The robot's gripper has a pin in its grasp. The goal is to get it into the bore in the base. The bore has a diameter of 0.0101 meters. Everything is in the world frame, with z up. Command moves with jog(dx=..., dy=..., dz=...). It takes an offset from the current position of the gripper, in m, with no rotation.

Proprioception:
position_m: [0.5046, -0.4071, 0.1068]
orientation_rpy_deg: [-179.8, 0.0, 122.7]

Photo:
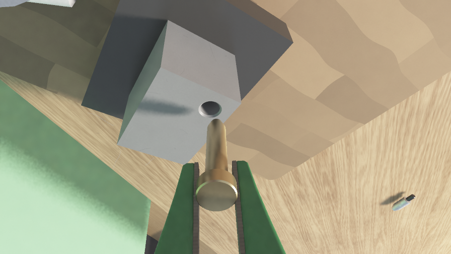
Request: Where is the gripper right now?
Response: [0.5046, -0.4071, 0.1068]
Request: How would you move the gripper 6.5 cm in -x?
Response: jog(dx=-0.0650, dy=0.0000, dz=0.0000)
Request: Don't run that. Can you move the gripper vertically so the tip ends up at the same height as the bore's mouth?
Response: jog(dx=0.0000, dy=0.0000, dz=-0.0074)
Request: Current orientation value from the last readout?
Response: [-179.8, 0.0, 122.7]
